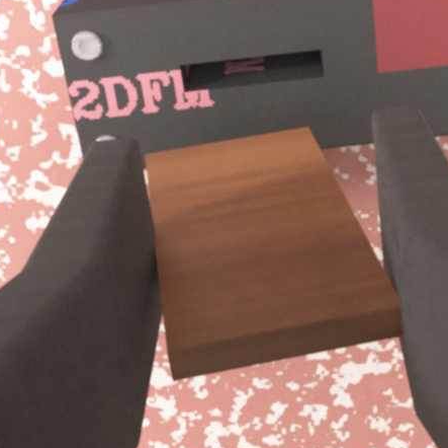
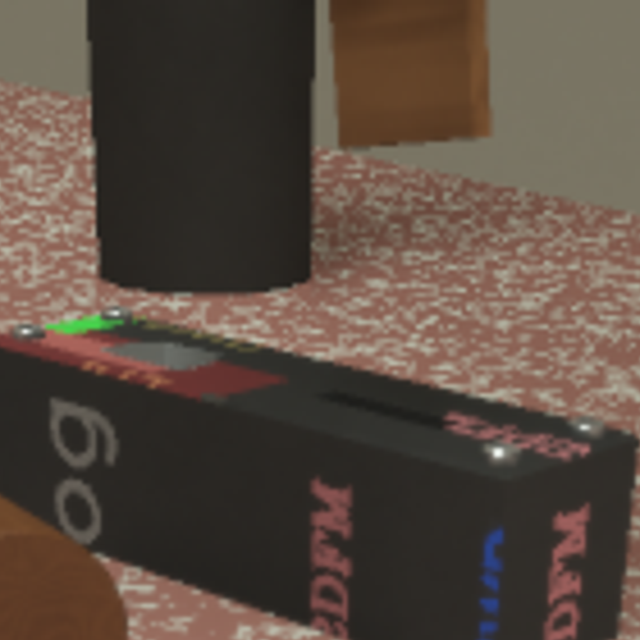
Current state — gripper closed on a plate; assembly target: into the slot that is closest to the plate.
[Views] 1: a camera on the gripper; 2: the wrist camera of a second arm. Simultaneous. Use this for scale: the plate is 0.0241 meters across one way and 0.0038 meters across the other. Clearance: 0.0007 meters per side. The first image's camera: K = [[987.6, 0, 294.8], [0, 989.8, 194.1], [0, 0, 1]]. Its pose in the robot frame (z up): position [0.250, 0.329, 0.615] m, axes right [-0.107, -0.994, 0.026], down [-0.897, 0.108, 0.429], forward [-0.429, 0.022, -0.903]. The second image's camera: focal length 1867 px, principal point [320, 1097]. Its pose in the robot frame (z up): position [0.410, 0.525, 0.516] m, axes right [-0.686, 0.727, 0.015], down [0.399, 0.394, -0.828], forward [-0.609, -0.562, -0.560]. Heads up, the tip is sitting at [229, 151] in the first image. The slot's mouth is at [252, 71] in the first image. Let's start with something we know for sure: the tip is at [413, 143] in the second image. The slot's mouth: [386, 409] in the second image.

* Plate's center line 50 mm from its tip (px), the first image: [287, 340]
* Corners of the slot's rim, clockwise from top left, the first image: [179, 65], [321, 49], [324, 76], [183, 92]
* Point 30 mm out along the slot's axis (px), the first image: [249, 133]
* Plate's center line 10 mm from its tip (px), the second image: [408, 59]
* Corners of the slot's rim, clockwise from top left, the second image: [312, 397], [335, 391], [464, 423], [441, 429]
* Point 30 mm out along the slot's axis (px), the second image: [394, 186]
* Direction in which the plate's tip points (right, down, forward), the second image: [0.09, 0.88, 0.46]
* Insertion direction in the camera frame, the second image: [-0.02, 0.83, 0.56]
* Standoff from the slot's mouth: 35.5 mm
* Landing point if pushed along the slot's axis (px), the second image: [403, 413]
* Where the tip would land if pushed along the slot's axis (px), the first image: [235, 74]

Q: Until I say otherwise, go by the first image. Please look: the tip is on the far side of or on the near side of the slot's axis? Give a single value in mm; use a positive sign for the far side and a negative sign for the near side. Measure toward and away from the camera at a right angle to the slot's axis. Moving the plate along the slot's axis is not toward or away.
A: +0.8

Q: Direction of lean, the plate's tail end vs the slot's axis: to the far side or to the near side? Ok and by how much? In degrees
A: Near side, 1°

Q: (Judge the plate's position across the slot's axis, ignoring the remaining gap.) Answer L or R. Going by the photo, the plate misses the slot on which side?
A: L

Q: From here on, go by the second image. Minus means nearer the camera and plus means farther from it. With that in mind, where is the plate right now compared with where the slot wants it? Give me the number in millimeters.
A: -1.8 mm

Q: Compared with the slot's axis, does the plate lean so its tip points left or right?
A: Right

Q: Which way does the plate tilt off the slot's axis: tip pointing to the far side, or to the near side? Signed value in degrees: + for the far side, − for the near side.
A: -6

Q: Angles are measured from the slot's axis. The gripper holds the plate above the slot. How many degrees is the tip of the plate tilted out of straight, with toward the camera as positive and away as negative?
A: +6°

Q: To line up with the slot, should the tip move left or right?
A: Left

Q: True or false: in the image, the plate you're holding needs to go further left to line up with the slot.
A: True
